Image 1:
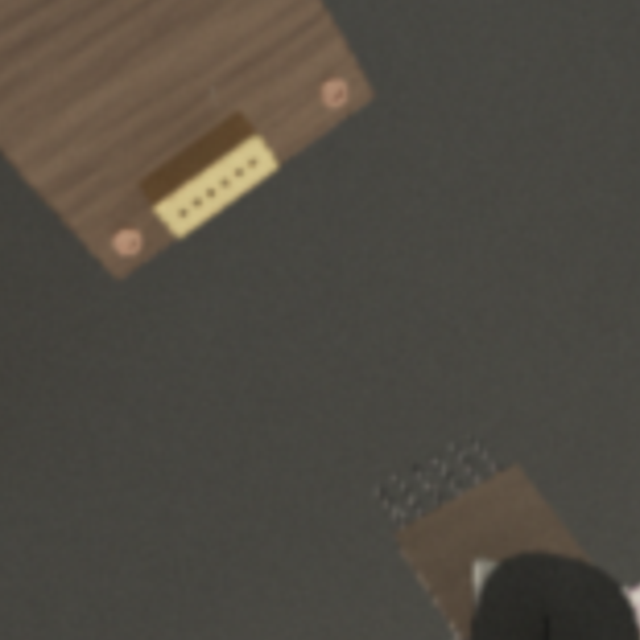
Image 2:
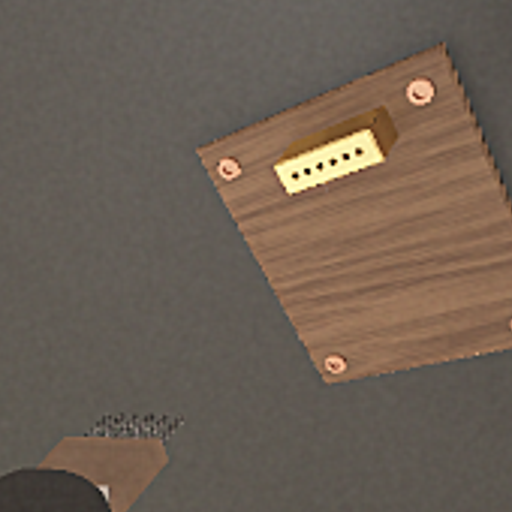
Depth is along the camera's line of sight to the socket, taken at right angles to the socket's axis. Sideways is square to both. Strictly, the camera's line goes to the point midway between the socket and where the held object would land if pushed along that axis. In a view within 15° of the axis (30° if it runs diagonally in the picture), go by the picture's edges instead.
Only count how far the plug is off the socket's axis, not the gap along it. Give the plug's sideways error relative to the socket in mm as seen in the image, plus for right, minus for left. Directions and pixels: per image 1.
+2 mm
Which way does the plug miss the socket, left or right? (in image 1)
right
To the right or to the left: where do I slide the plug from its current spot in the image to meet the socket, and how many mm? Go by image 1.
To the left, 2 mm
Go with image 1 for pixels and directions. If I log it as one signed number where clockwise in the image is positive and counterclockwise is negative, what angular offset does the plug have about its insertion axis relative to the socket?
11°
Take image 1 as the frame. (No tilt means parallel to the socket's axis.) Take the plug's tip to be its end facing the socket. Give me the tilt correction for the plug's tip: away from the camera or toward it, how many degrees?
Away from the camera, 6°
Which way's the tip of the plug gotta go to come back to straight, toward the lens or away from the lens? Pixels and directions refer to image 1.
Away
